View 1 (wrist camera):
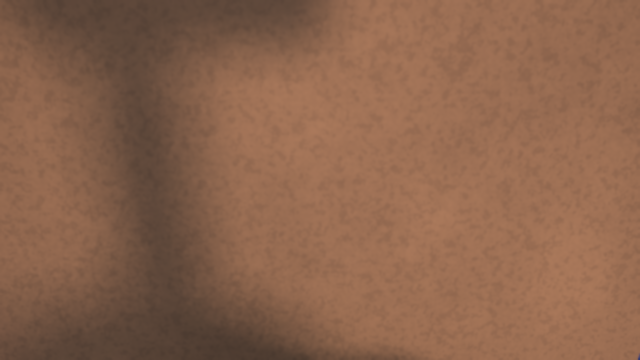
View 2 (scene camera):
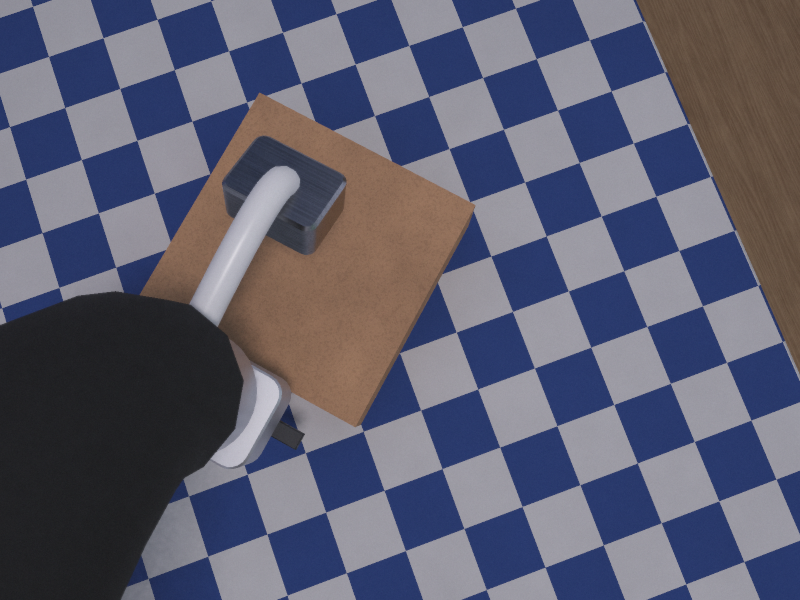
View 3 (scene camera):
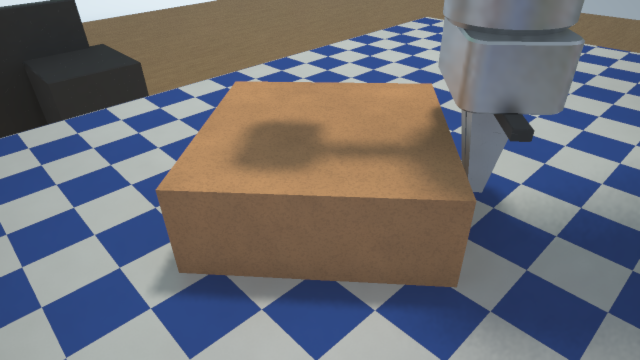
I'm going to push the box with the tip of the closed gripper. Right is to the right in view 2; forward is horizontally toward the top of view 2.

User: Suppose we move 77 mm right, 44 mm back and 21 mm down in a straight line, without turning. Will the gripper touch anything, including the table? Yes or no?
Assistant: Yes
